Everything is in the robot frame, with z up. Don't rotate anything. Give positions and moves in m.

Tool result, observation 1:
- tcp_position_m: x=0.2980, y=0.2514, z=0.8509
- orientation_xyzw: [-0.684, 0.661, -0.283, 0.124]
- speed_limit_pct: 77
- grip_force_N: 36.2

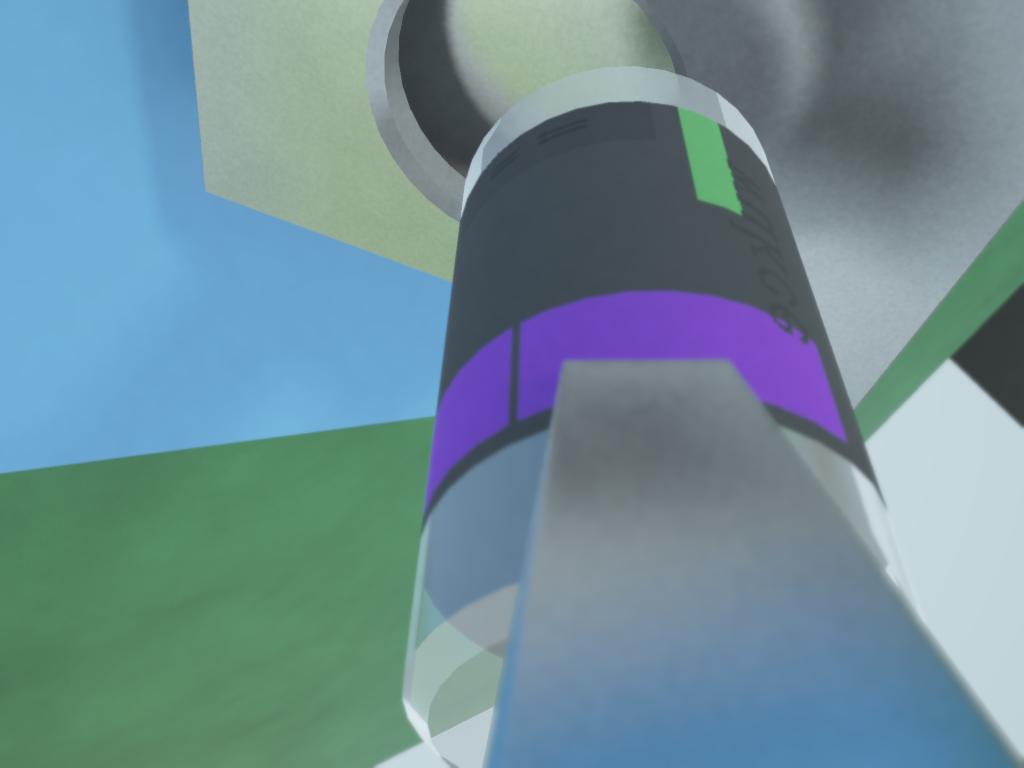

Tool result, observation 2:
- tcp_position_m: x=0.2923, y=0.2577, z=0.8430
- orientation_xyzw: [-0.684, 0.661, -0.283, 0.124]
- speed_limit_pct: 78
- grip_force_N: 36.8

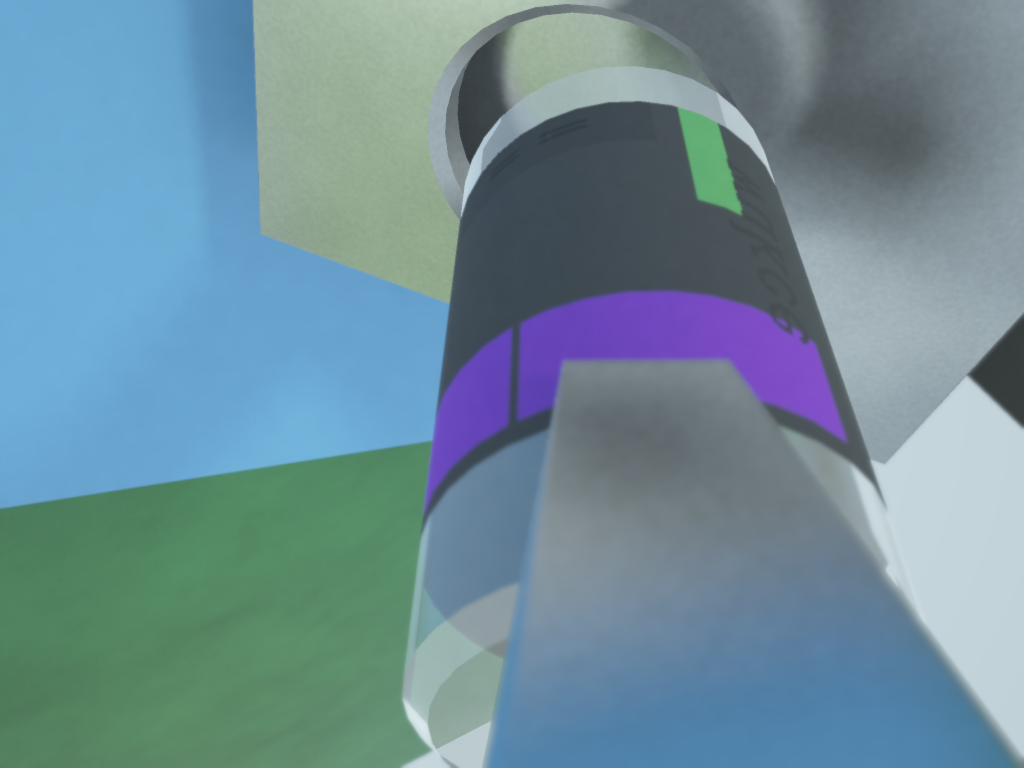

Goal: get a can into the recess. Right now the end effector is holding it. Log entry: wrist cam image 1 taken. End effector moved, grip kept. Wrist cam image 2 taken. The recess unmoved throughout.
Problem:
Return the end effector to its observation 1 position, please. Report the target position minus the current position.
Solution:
x=0.0057, y=-0.0063, z=0.0079

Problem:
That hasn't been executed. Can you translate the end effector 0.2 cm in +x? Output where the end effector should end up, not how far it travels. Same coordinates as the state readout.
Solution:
x=0.2943, y=0.2577, z=0.8430
